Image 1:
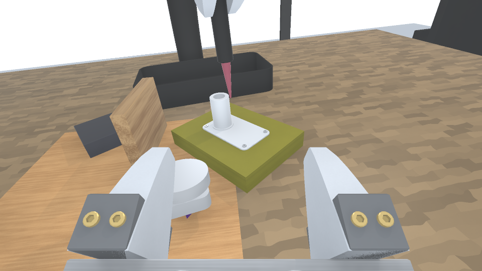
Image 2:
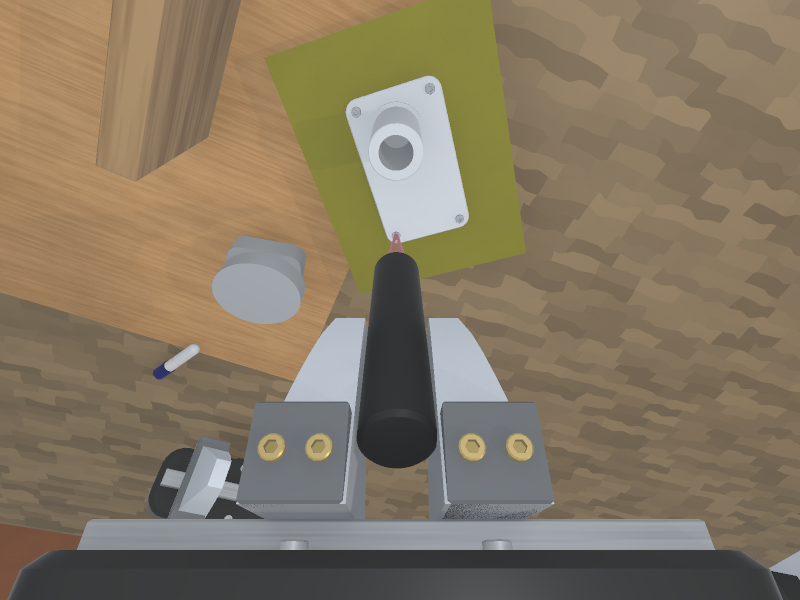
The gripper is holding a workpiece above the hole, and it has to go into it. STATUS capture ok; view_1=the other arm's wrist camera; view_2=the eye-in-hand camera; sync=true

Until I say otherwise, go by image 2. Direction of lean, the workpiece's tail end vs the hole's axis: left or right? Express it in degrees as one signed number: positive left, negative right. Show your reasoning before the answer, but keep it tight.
Tip at [396, 235]
50 mm back along its center line: [396, 286]
If it were straight, that would be at [395, 298]
The difference has a component of 0.9 px right
At about 2.98 px/mm, that's 0.9 / 2.98 = 0.3 mm
Its tail end leans asin(0.3 / 50) = 0° that way
Answer: 0
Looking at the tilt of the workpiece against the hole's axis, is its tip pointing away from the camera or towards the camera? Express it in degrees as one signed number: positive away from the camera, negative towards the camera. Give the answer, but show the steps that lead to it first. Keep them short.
If it were straight, the workpiece would be seen about 25° from end-on
It's seen about 20° from end-on
Its tail end leans 25 - 20 = 5° towards the camera, so its tip points away from the camera
Answer: 5
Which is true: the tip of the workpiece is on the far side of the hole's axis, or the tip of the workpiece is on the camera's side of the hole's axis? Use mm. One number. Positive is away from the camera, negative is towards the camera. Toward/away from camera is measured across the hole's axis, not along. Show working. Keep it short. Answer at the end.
Image 2: tip at [396, 235], hole at [396, 153]
Image 1: tip at [230, 97], hole at [219, 96]
Let g be the gap along the axis, d the offset away from image 2's camera, and s the offset to the right in image 2
s ≈ 0.7 mm
In image 2 it looks 34.0 mm out along the axis: 0.25 g + 0.97 d - 0.01 s = 34.0
In image 1 it looks -2.8 mm out along the axis: 0.91 g - 0.38 d + 0.14 s = -2.8
Solving: g = 10.3 mm, d = 32.4 mm
Answer: 32.4
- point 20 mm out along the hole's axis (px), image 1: [216, 80]
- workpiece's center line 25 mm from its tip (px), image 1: [227, 74]
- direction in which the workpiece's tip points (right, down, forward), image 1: [0.11, 0.87, 0.49]
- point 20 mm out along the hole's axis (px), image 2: [395, 167]
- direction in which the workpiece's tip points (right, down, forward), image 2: [-0.01, -0.47, 0.88]
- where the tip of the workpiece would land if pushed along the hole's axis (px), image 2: [396, 225]
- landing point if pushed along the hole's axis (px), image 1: [231, 106]
